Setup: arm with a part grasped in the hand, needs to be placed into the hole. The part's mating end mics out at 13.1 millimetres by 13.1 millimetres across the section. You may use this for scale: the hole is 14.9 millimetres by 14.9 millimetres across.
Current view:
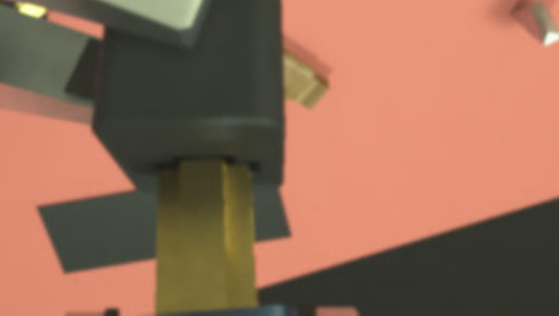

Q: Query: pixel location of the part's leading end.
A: [205, 173]
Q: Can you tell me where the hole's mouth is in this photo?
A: [207, 170]
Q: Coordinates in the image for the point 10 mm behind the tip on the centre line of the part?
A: [206, 245]
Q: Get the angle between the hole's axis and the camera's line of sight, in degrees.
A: 76.3
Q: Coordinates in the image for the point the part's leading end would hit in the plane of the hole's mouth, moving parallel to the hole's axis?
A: [206, 166]
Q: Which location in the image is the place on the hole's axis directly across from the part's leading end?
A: [207, 177]
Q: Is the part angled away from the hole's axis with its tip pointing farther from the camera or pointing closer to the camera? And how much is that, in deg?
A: 5.1 degrees farther
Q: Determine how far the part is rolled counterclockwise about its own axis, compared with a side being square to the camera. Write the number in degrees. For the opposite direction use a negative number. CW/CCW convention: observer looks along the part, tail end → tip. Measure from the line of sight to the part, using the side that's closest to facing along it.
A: +4.8
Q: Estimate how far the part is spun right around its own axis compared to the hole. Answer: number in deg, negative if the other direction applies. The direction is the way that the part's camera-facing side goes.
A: 0.0
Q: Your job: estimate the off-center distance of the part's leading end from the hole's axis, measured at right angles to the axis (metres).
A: 0.0024
